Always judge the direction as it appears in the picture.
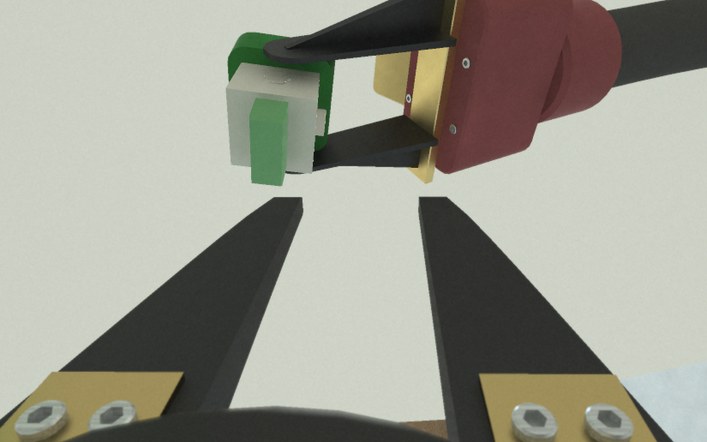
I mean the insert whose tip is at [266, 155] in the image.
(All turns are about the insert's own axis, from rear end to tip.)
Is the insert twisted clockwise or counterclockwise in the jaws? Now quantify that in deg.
Clockwise, 4°
